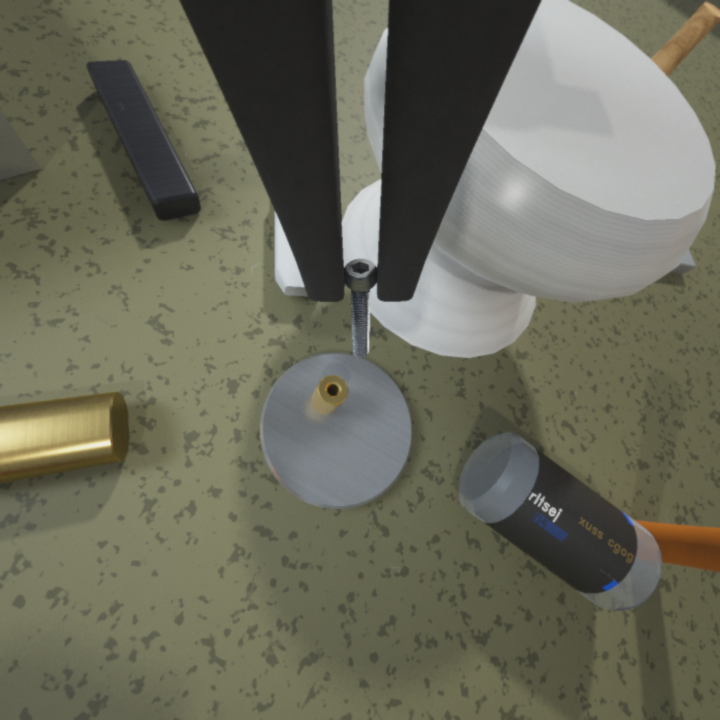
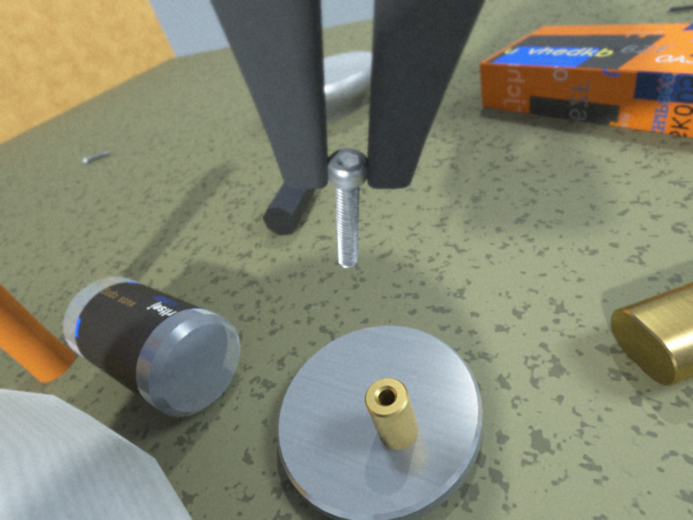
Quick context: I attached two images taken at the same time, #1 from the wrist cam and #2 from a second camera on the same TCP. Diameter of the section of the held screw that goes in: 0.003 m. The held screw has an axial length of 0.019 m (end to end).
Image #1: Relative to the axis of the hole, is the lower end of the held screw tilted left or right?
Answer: Right
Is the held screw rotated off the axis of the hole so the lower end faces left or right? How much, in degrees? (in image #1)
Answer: Right, 14°
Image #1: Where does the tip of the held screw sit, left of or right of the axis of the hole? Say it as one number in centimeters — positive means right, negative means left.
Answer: -0.12
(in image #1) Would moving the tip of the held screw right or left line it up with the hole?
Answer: Right
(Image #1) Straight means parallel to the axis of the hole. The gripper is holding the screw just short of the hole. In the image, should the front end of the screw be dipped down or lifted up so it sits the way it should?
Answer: up
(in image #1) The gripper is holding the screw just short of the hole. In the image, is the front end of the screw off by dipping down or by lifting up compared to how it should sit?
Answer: down
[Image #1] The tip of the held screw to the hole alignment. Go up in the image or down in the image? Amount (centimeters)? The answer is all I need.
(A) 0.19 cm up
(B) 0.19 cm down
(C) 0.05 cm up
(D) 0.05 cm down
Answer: A
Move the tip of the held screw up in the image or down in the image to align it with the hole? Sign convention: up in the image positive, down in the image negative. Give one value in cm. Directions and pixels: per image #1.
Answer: +0.19
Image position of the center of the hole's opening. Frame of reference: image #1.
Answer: (333, 389)
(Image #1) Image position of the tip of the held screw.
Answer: (360, 351)
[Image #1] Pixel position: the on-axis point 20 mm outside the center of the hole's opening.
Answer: (350, 365)
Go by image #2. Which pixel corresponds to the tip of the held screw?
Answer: (347, 260)
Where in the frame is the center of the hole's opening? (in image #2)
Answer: (385, 395)
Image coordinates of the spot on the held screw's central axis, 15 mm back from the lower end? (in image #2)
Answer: (347, 187)
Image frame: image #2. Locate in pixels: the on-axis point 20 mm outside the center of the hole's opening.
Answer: (361, 328)
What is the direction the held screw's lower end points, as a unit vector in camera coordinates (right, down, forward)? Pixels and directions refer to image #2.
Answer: [0.00, 0.59, 0.81]
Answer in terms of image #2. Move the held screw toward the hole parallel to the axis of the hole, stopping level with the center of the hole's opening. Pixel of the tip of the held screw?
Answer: (391, 386)
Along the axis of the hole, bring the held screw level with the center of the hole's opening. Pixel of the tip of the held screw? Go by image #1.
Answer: (328, 395)
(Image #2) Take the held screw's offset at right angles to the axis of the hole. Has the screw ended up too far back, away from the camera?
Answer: Yes
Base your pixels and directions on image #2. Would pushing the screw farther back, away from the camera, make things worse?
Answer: Yes
